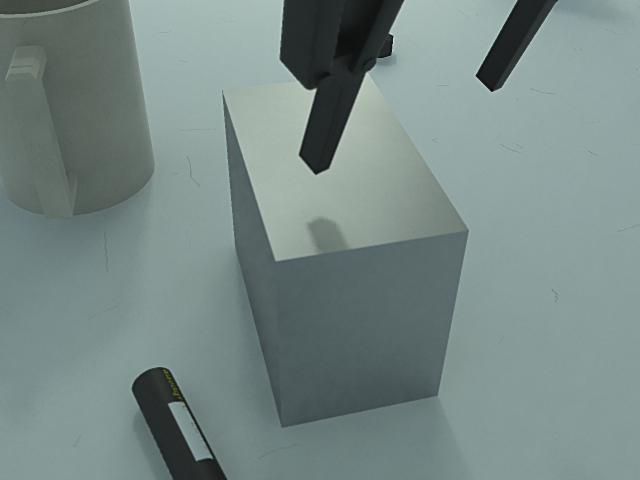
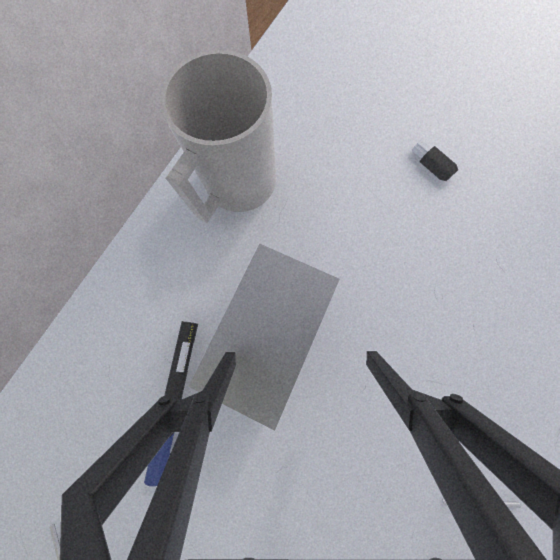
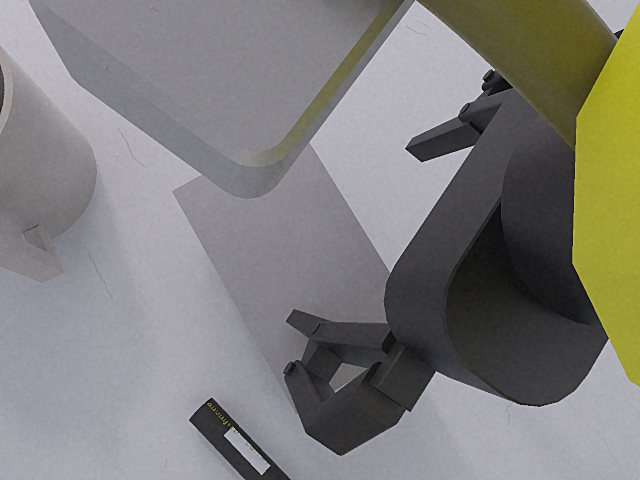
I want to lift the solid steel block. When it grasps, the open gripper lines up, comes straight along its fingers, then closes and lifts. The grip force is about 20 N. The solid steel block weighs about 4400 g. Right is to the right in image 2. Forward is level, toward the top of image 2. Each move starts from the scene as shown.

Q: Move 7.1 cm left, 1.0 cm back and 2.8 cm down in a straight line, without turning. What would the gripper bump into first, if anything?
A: The solid steel block

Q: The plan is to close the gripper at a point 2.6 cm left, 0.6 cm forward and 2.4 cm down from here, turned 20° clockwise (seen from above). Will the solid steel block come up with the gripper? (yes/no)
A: no

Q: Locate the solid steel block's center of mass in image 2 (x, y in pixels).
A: [270, 330]

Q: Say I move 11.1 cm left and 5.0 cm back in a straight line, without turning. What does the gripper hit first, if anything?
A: Nothing
